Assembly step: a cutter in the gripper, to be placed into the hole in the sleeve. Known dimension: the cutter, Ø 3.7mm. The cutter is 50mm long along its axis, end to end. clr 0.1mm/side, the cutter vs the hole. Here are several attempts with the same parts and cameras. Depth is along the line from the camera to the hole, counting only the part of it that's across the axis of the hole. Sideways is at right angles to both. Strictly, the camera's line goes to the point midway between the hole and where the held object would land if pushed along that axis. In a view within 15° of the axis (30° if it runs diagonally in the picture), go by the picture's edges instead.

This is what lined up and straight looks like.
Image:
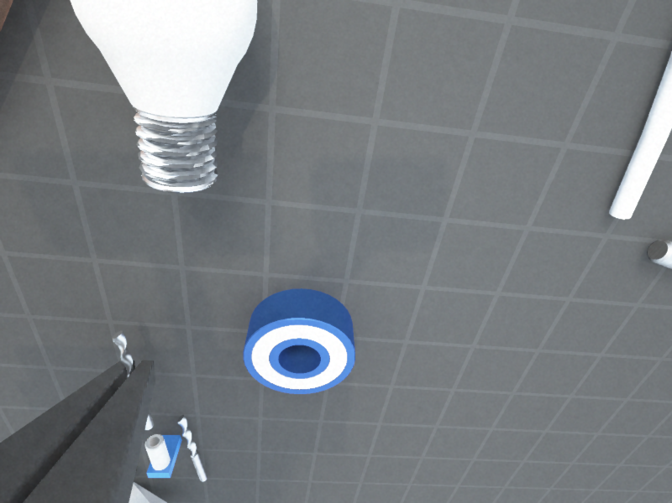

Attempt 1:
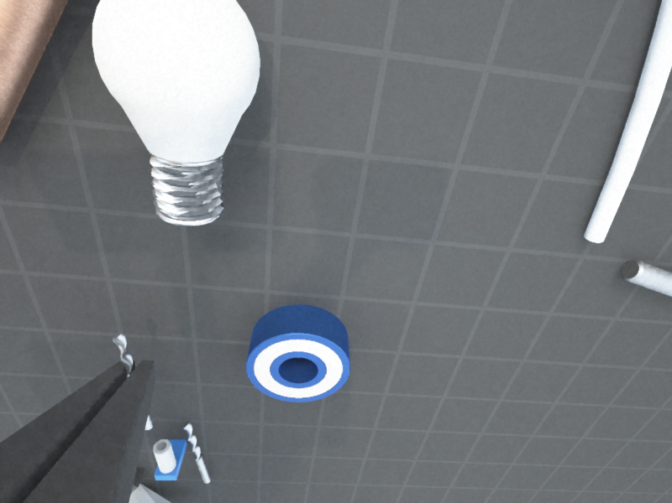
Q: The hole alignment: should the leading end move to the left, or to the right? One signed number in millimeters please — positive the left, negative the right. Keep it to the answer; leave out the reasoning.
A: -2
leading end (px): (148, 426)
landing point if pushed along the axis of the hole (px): (159, 456)

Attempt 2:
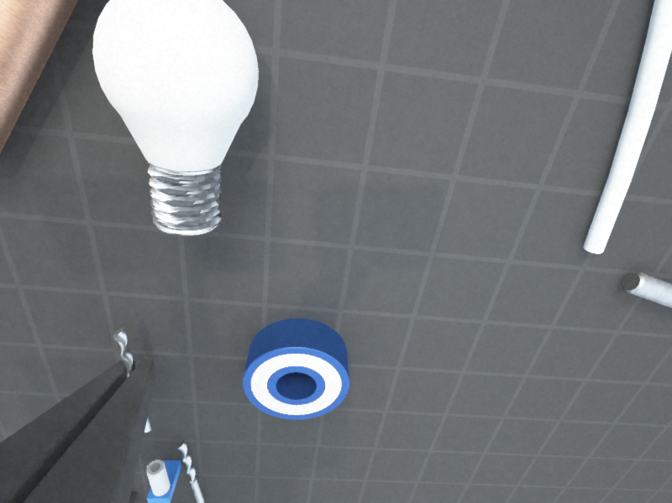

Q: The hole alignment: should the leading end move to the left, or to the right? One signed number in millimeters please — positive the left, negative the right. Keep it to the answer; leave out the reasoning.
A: 1
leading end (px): (147, 428)
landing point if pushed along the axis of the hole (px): (157, 465)

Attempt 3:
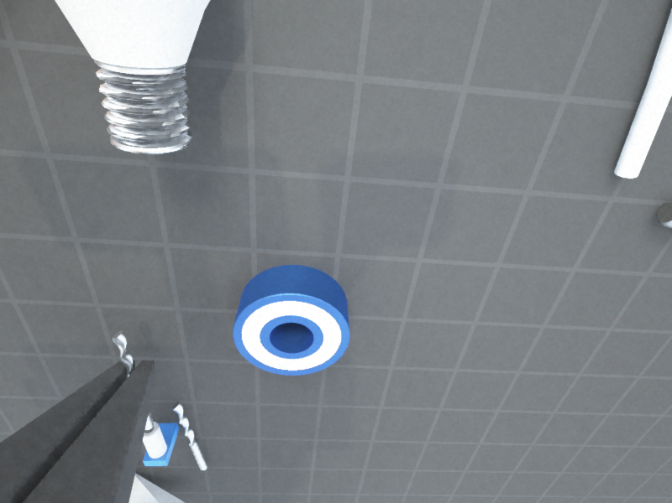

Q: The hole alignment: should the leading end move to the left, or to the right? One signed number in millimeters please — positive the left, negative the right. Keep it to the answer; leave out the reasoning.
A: 0
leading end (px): (148, 426)
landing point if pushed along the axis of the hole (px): (150, 430)

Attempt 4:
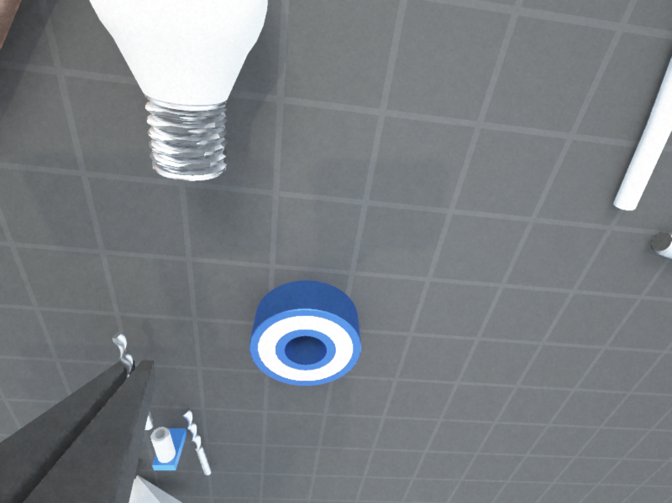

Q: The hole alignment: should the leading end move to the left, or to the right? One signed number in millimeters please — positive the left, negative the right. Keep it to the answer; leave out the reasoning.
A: -3
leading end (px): (148, 426)
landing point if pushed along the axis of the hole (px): (153, 438)
